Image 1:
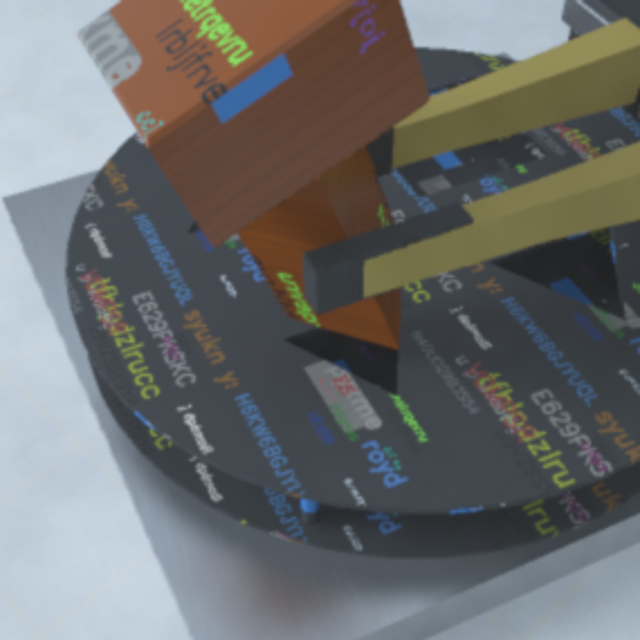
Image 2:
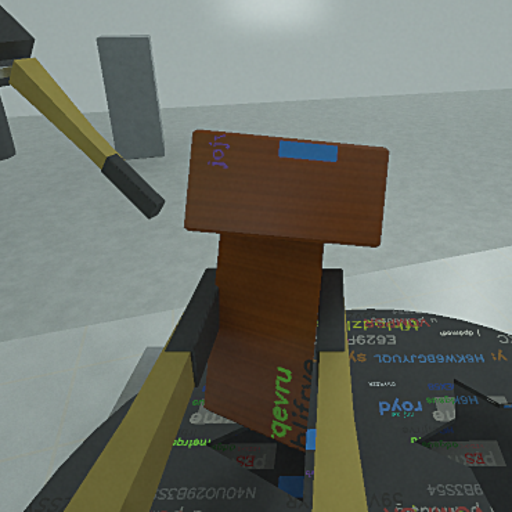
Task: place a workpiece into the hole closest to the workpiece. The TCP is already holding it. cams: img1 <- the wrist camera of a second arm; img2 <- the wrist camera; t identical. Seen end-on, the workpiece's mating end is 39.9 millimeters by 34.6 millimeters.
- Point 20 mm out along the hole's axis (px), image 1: [361, 291]
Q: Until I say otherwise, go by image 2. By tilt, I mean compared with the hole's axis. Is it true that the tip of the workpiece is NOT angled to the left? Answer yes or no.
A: no
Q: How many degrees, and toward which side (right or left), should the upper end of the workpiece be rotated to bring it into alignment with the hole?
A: 8.6° to the left
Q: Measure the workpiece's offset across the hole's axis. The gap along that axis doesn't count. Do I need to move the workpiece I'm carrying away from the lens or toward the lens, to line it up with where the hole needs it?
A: I need to move it away from the lens.
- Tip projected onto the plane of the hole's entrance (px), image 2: [274, 446]
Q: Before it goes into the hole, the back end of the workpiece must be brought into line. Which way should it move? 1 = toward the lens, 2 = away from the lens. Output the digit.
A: 1
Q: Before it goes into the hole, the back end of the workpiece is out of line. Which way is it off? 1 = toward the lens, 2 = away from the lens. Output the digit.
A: 2
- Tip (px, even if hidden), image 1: [363, 304]
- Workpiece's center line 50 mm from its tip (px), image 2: [286, 267]
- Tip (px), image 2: [272, 416]
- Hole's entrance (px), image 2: [272, 443]
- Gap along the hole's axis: 13.9 mm
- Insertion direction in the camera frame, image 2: [-0.01, 0.93, 0.35]
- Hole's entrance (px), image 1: [360, 343]
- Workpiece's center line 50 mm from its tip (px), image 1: [296, 166]
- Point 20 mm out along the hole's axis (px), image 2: [269, 399]
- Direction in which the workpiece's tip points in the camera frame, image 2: [-0.09, 1.00, 0.01]
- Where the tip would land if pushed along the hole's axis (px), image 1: [362, 339]
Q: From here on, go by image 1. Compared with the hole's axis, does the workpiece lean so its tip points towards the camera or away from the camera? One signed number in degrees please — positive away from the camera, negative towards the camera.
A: 5.0
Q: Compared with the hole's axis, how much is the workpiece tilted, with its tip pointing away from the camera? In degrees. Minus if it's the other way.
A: 5.0
